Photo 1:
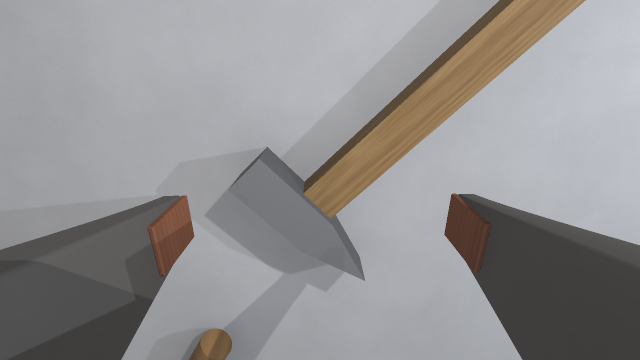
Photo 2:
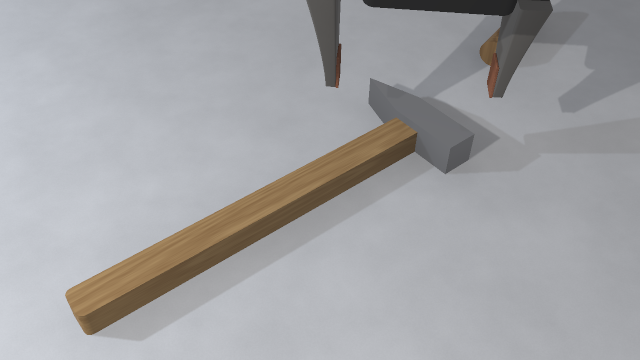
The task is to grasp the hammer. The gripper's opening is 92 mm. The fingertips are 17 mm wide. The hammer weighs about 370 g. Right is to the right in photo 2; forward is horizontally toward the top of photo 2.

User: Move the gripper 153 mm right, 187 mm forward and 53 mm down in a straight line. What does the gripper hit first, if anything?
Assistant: Nothing
